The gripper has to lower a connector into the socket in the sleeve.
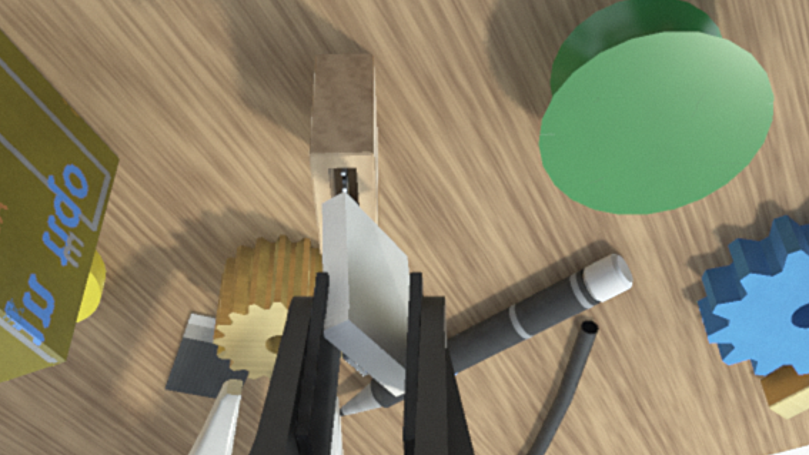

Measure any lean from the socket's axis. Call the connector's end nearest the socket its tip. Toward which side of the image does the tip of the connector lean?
Left
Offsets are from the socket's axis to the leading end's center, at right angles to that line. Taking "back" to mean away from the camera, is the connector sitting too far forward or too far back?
too far forward
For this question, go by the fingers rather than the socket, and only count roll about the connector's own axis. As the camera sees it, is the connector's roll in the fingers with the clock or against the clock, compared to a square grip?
against the clock
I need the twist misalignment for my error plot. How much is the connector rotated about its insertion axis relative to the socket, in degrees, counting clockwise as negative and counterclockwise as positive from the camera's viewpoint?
31°
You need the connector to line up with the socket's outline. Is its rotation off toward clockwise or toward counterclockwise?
It's off toward counterclockwise.
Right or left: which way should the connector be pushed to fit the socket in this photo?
It should be pushed to the left.
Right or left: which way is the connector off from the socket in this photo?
It's off to the right.
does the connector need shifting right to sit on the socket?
no
